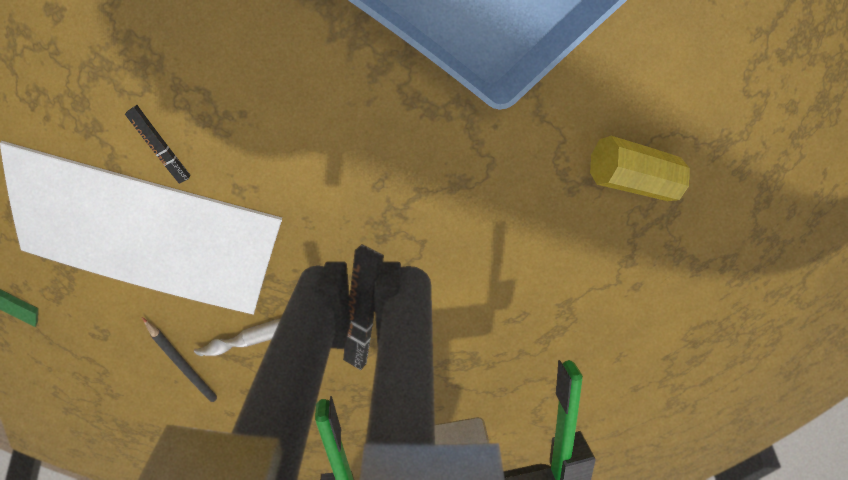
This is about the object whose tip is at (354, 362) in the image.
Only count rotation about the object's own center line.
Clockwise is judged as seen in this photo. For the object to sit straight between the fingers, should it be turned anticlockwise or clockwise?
anticlockwise
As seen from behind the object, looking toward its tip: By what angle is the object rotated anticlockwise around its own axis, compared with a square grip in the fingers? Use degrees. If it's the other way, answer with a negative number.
-28
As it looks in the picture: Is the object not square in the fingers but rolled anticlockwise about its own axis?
no
